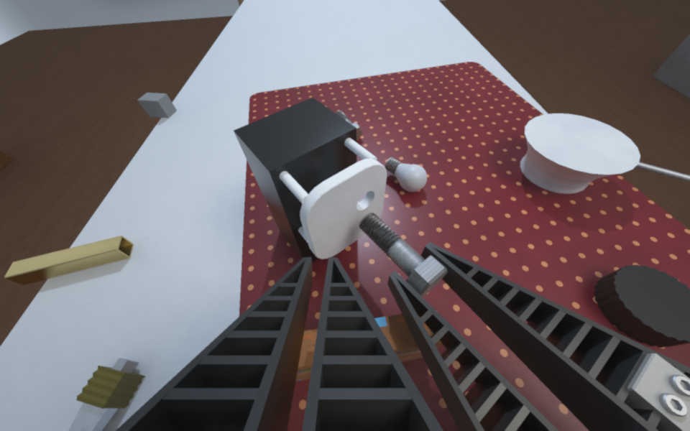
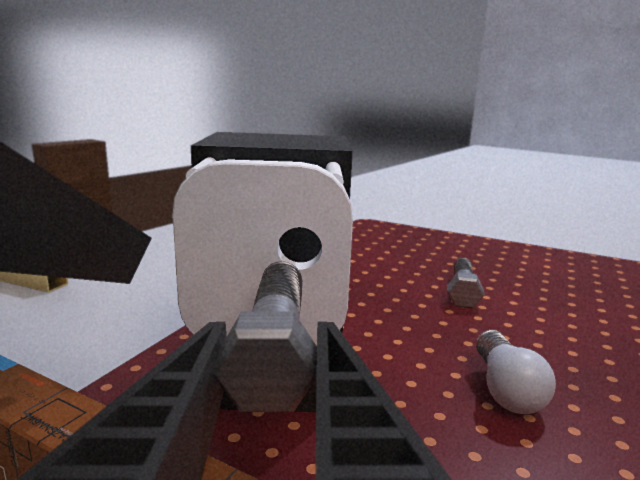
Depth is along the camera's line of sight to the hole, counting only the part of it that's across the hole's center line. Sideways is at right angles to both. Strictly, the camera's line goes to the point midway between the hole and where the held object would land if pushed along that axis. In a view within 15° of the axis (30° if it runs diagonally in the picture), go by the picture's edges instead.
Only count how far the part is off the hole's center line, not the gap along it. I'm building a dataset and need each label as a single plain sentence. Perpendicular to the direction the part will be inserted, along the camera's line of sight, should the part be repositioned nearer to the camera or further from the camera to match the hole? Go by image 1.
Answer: It should be repositioned nearer to the camera.

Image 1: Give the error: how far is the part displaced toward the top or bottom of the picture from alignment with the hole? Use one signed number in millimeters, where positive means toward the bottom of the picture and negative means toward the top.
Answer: +8 mm
